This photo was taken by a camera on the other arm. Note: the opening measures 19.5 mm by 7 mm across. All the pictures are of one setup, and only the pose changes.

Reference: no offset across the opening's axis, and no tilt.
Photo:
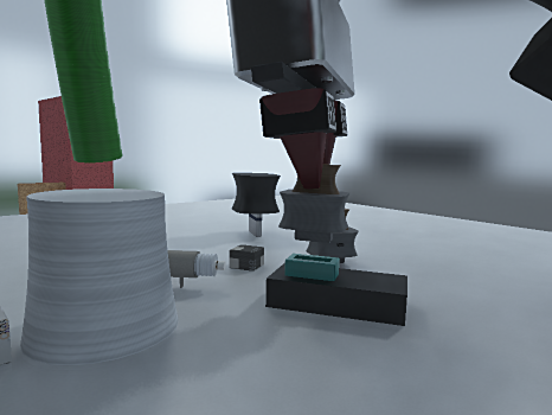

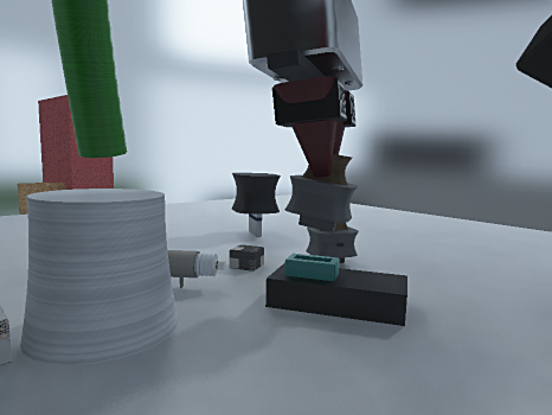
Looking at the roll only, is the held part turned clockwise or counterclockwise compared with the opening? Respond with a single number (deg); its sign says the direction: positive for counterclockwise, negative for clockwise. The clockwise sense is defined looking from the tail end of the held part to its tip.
0

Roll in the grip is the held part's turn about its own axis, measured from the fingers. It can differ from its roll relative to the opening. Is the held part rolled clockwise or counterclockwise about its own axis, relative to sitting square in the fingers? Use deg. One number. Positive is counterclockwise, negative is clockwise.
0
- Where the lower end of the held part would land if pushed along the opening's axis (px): (315, 256)
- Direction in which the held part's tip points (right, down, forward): [-0.16, 0.97, 0.16]
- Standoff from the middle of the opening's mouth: 15 mm

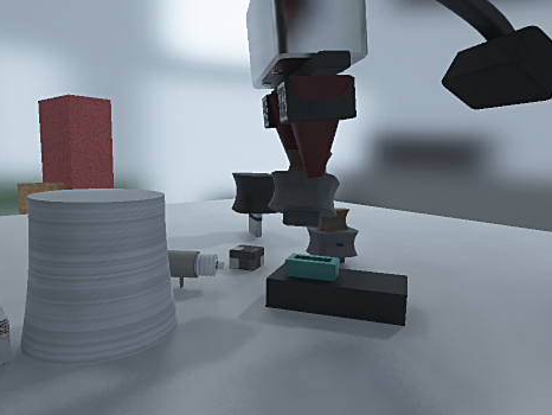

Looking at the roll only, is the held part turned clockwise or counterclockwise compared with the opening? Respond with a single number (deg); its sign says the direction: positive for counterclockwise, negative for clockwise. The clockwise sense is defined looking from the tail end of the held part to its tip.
0

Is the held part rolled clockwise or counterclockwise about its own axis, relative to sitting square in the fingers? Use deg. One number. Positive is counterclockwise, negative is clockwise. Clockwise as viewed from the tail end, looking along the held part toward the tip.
-30
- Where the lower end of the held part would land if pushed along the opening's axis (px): (300, 258)
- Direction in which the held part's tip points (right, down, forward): [-0.10, 0.98, -0.17]
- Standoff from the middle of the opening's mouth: 17 mm

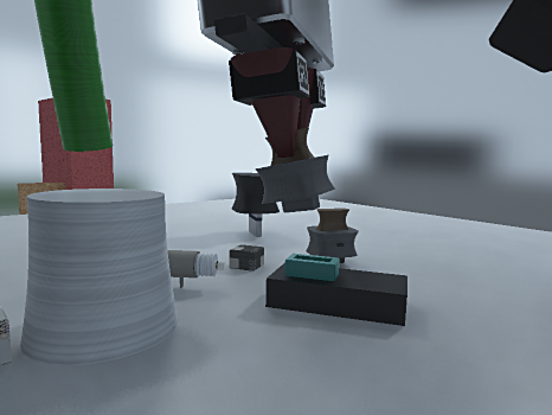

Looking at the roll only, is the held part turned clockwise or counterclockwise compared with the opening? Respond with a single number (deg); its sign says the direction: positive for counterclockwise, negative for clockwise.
-17

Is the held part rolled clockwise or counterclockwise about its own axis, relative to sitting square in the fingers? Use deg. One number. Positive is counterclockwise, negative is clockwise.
-18
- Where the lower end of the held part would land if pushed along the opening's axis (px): (300, 258)
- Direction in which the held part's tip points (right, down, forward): [0.19, 0.97, 0.14]
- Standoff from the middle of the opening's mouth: 25 mm

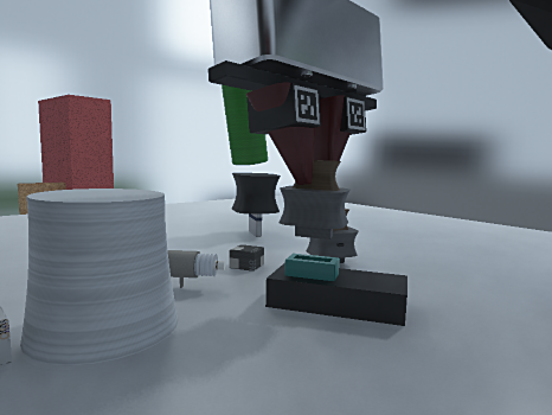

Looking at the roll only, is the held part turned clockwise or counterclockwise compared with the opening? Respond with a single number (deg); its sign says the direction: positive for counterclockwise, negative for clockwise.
0

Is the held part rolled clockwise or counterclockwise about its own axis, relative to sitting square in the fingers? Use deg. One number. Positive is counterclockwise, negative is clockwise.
27
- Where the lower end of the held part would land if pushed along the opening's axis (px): (312, 258)
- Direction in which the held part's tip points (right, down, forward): [-0.04, 0.99, 0.14]
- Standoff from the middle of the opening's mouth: 12 mm

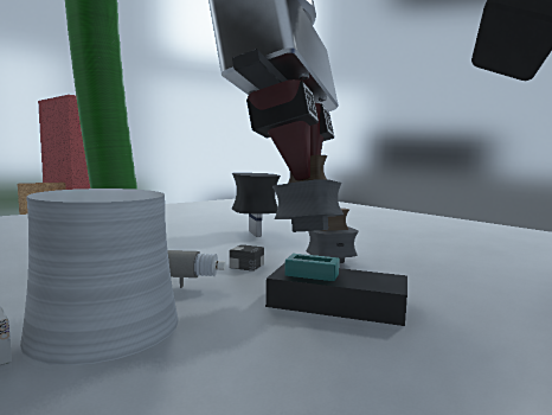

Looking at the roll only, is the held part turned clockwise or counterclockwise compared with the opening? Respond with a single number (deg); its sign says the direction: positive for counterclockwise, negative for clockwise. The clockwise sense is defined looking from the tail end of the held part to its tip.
-13

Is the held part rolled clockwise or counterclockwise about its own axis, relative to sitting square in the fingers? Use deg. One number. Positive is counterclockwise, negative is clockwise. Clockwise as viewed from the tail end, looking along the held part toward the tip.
-10
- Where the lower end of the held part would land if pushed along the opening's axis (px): (309, 254)
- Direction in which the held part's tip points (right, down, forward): [0.06, 1.00, -0.07]
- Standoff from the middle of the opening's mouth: 13 mm

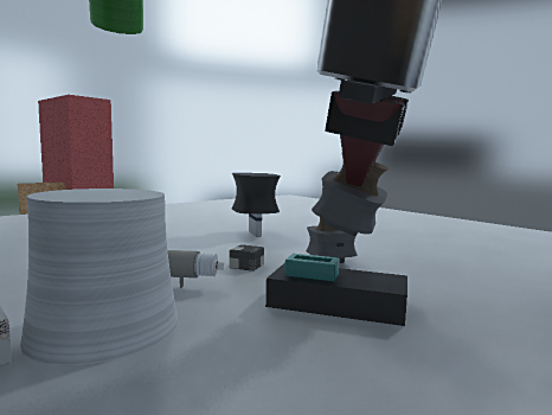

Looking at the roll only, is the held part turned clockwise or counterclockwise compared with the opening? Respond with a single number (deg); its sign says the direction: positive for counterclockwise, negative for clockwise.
0

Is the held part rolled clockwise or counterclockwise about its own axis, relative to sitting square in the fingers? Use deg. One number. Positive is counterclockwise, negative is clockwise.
0
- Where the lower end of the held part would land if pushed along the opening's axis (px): (338, 255)
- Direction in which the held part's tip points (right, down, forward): [-0.29, 0.88, 0.38]
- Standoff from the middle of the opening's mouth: 15 mm

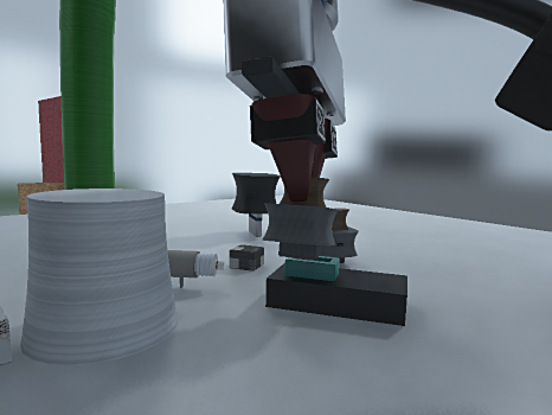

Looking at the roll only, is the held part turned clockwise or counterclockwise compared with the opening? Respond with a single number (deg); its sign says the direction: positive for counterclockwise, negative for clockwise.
0

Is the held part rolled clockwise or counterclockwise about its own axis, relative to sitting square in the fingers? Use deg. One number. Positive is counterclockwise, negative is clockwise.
0
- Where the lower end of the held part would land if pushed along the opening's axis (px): (298, 264)
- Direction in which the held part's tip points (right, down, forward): [-0.08, 1.00, -0.04]
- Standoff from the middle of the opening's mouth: 3 mm
